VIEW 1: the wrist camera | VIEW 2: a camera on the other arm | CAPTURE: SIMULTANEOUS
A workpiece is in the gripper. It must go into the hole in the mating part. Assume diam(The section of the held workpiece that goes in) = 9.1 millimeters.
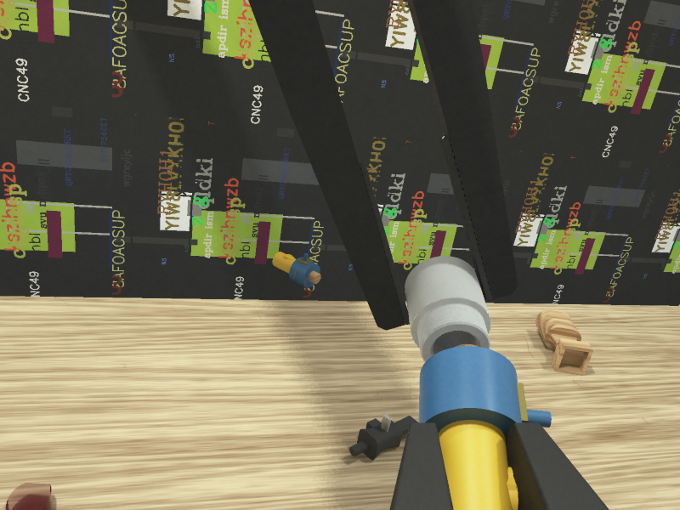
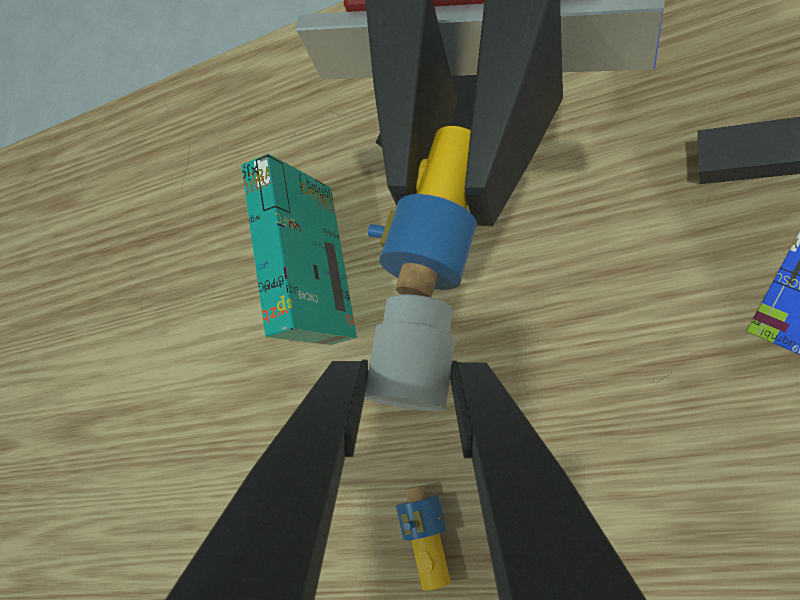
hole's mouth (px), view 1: (455, 349)
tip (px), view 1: (466, 357)
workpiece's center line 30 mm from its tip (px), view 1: (472, 478)
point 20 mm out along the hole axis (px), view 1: (471, 417)
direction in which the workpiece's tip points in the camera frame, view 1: [0.12, -0.64, 0.76]
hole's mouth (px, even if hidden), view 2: (419, 304)
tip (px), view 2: (412, 294)
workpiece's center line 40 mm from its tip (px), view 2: (455, 155)
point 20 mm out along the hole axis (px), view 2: (431, 227)
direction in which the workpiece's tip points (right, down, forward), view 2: [-0.28, 0.91, -0.31]
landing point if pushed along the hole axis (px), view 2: (411, 303)
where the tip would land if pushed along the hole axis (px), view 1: (464, 349)

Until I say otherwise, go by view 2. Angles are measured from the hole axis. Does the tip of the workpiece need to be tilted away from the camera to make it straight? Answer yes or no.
yes

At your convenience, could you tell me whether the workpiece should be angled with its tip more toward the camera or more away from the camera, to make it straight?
Away

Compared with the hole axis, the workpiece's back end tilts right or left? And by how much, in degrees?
right, 8.0°

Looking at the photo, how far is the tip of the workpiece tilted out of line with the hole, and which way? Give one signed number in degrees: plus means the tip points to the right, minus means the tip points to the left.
-8.0°

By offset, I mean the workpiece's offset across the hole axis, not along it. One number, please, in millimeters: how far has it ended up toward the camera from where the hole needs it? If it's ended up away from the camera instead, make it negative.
-0.7 mm

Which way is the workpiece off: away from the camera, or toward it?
away

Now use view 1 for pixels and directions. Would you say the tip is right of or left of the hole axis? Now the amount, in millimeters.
right, 2.0 mm

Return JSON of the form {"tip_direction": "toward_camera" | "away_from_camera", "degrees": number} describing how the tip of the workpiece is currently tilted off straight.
{"tip_direction": "toward_camera", "degrees": 3.3}

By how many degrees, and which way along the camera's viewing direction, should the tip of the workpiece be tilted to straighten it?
3.3° away from the camera
